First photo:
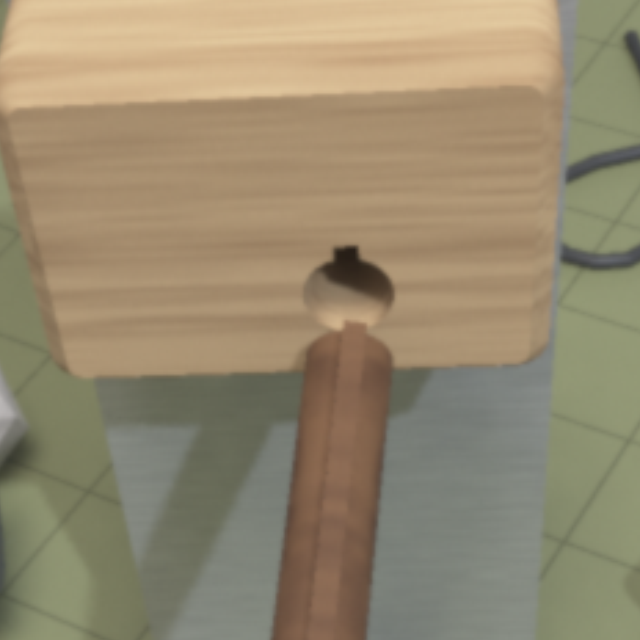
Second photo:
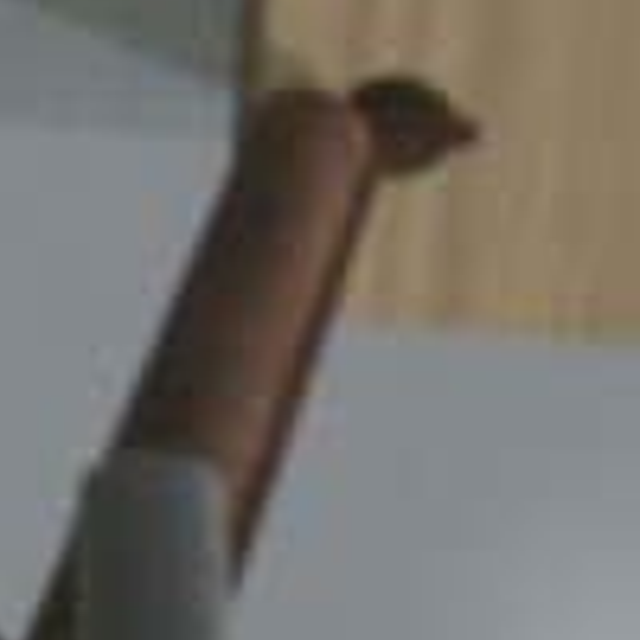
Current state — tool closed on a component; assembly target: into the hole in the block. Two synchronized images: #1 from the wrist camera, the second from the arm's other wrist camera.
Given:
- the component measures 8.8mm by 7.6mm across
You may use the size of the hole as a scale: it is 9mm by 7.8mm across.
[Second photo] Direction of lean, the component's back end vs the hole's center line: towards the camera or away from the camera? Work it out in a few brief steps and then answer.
Tip at [308, 140]
20 mm back along its center line: [235, 324]
If it were straight, that would be at [285, 353]
The difference has a component of 21.3 px towards the camera
At about 13.84 px/mm, that's 21.3 / 13.84 = 1.5 mm
Its back end leans asin(1.5 / 20) = 4° that way, so its tip points away from the camera
Answer: Towards

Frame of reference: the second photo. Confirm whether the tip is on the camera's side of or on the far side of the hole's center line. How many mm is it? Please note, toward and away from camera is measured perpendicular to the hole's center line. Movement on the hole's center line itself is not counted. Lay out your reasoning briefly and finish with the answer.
The second photo: tip at [308, 140], hole at [395, 127]
The first photo: tip at [349, 359], hole at [348, 295]
Let g be the gap along the axis, d the offset away from the second photo's camera, and s the offset to the right in the second photo
s ≈ -5.2 mm
In the second photo it looks 1.1 mm out along the axis: 0.58 g + 0.81 d + 0.02 s = 1.1
In the first photo it looks 0.3 mm across the axis (right is positive): 1.0 d - 0.08 s = 0.3
Solving: g = 2.2 mm, d = -0.1 mm
Answer: 0.1 mm to the camera's side

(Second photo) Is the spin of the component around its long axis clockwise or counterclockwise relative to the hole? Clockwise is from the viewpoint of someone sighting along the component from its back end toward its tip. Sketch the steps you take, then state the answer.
Across its tip, its midline runs from [239, 119] to [377, 161]
Matched to the hole, that would run from [238, 129] to [379, 152]
So it's rolled about 9° clockwise
Answer: Clockwise

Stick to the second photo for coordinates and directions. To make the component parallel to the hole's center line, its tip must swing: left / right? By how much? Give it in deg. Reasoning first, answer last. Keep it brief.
Tip at [308, 140]
20 mm back along its center line: [235, 324]
If it were straight, that would be at [285, 353]
The difference has a component of 52.3 px left
At about 18.1 px/mm, that's 52.3 / 18.1 = 2.9 mm
Its back end leans asin(2.9 / 20) = 8° that way, so its tip points right
Answer: 8° left

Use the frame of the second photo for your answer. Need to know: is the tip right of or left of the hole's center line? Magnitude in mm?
5.2 mm left

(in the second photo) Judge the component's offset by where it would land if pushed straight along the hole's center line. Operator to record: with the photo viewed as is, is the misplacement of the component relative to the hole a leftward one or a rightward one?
Leftward
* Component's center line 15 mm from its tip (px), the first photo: [333, 503]
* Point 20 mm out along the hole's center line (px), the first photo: [343, 466]
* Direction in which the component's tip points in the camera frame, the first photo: [0.10, -0.90, 0.43]
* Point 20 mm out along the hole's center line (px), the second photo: [380, 337]
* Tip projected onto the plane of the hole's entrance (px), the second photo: [311, 119]
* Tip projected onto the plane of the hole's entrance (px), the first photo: [350, 341]
